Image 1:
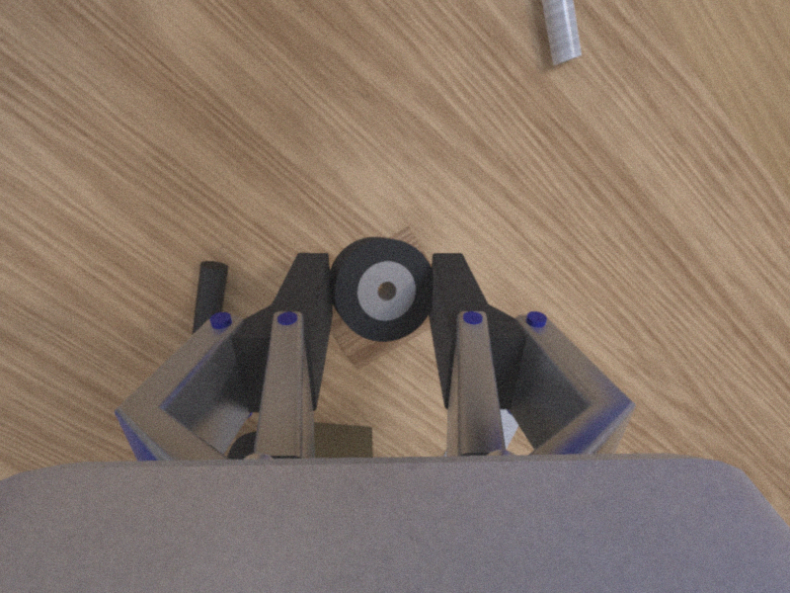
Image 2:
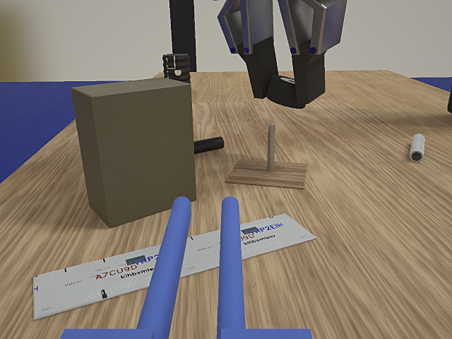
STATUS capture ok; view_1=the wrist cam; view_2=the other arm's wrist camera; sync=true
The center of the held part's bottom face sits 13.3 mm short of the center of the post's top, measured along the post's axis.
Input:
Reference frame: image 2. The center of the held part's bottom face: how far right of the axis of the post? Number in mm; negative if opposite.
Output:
+10

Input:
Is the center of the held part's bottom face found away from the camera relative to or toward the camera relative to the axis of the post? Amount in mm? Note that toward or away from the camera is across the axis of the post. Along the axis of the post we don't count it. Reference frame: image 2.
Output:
away, 22 mm

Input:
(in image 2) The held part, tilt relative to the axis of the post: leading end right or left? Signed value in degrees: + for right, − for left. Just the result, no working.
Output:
-15

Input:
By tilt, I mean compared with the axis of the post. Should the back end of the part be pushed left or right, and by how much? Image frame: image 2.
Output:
Left, 15°

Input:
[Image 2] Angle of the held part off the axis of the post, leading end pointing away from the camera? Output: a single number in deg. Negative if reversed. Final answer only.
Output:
0
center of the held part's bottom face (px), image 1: [374, 283]
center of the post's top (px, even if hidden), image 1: [388, 330]
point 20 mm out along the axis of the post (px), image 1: [391, 354]
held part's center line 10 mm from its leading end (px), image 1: [381, 287]
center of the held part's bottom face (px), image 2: [285, 102]
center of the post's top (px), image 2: [271, 125]
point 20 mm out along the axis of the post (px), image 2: [272, 99]
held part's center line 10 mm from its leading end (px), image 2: [289, 89]
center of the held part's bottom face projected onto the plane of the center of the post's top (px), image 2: [284, 118]
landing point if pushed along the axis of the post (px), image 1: [373, 272]
